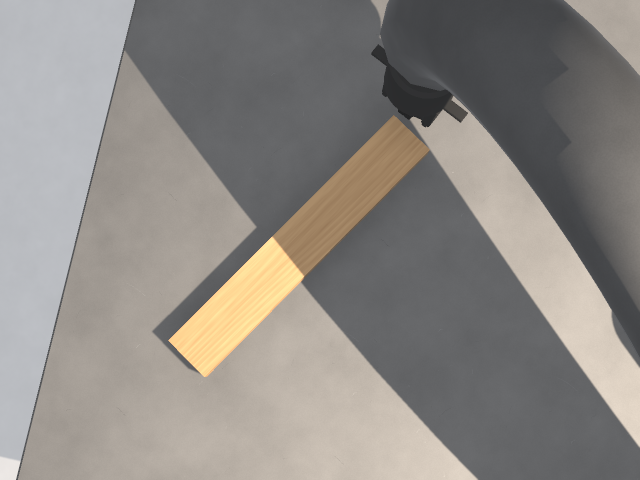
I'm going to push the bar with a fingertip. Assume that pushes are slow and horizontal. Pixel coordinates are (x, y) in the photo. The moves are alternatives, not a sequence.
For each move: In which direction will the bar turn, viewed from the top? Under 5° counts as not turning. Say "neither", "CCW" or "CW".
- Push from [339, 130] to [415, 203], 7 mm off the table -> CW
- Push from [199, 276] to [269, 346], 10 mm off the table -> CCW
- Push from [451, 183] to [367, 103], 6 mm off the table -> CCW
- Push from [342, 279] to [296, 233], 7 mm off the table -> CCW
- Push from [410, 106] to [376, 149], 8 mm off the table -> neither
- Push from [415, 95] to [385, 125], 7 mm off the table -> neither
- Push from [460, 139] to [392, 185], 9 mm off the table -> neither
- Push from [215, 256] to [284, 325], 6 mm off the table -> CCW
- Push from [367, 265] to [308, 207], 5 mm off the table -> CCW
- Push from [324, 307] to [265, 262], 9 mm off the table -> CW
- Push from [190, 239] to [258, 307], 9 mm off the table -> CCW
